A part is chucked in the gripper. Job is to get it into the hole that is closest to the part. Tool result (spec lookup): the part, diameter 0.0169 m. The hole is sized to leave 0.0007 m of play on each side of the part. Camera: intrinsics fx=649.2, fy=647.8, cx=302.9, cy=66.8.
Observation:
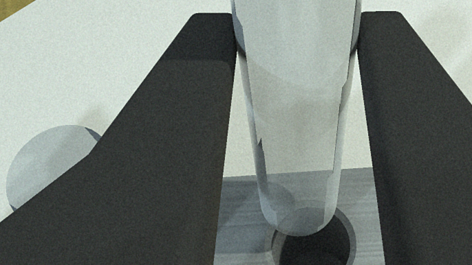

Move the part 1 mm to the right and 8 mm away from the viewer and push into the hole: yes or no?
No. That move goes the wrong way. Tilt the part's rear end 4° to the left and 3° toward the viewer, pivoting on its tip. Move the part 1 mm to the right and 8 mm toward the viewer. Then guide it straight in.
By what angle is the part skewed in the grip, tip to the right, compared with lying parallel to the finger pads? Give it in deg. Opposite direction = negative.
0
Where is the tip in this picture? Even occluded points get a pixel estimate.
[298, 200]
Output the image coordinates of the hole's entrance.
[310, 244]
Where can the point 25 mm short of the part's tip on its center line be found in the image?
[298, 152]
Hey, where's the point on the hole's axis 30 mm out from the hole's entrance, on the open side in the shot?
[303, 205]
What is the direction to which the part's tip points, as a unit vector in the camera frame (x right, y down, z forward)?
[0.00, 0.54, 0.84]
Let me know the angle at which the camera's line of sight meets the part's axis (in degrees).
21
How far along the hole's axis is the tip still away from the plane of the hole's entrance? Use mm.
Unclear from nearly end-on: about 6 to 22 mm. A side view would help.
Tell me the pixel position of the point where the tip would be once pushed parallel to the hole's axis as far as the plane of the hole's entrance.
[301, 213]
